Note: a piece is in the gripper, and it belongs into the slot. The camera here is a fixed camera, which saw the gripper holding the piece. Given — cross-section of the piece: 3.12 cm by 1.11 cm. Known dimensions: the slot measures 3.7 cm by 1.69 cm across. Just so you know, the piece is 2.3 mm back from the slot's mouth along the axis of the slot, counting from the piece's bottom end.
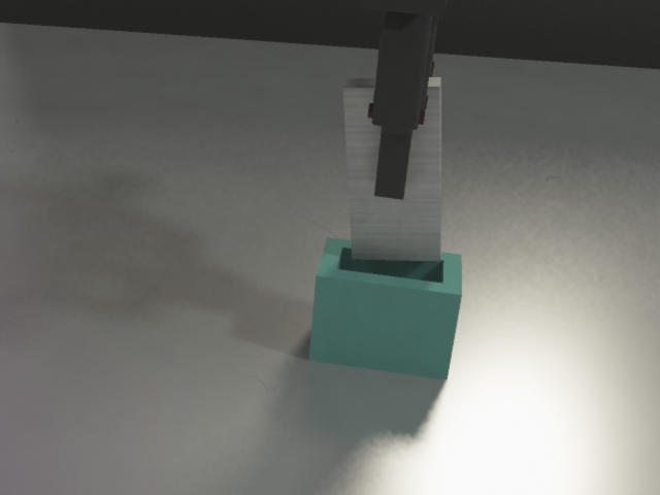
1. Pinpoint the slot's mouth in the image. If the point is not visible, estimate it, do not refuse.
(391, 264)
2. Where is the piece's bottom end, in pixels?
(397, 253)
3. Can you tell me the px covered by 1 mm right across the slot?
2.8
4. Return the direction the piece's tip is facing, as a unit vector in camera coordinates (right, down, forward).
[0.06, 0.90, 0.44]
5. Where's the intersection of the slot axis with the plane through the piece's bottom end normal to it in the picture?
(392, 259)
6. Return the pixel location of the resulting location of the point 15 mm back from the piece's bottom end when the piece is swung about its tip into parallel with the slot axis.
(401, 215)
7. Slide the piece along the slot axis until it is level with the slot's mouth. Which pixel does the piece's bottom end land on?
(396, 259)
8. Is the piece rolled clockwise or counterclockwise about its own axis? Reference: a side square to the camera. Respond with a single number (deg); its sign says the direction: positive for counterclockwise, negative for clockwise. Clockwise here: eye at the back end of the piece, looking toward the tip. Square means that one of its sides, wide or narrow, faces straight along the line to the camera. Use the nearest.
-6
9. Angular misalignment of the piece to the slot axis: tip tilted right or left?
right
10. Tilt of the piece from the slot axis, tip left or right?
right
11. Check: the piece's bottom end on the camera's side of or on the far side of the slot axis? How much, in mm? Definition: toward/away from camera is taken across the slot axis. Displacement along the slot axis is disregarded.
4.7 mm to the far side
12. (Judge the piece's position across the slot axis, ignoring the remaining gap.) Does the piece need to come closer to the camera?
Yes.
